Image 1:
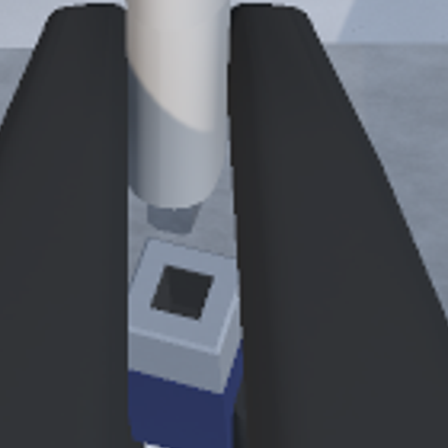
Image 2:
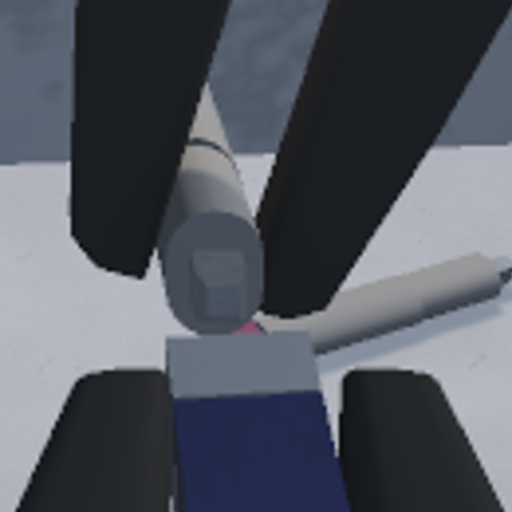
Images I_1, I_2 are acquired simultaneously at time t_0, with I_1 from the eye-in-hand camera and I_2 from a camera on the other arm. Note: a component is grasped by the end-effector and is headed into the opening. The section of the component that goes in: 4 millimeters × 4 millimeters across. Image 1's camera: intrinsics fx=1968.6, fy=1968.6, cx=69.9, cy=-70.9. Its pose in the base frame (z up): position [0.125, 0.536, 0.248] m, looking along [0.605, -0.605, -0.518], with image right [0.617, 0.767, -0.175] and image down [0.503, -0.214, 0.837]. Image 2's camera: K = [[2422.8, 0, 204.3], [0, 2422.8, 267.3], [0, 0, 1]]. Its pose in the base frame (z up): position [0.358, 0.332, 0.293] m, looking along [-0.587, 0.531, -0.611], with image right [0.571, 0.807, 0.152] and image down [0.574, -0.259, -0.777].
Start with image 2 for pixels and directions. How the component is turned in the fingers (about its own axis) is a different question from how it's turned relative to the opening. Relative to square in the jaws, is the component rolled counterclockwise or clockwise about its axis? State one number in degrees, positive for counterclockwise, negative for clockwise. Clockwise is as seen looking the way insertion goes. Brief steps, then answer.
Across its leading end, its midline runs from [206, 302] to [238, 301]
Square in the fingers, that would run from [207, 297] to [237, 306]
So it's rolled about 17° clockwise
Final answer: -17

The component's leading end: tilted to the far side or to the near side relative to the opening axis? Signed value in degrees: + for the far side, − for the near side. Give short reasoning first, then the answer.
Leading end at [222, 302]
30 mm back along its center line: [192, 194]
If it were straight, that would be at [190, 121]
The difference has a component of 67.8 px to the far side
At about 9.94 px/mm, that's 67.8 / 9.94 = 6.8 mm
Its tail end leans asin(6.8 / 30) = 13° that way, so its leading end points to the near side
Final answer: -13
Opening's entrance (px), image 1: [182, 292]
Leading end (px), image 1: [175, 223]
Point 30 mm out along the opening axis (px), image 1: [160, 106]
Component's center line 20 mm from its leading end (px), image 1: [177, 52]
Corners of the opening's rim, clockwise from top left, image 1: [166, 265], [212, 277], [198, 318], [151, 306]
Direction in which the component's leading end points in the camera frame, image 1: [0.02, 0.80, 0.60]
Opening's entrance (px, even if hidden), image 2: [236, 390]
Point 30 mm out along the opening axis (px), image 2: [200, 189]
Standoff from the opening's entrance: 12.2 mm
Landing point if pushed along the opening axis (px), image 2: [238, 390]
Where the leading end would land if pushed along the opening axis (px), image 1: [183, 292]
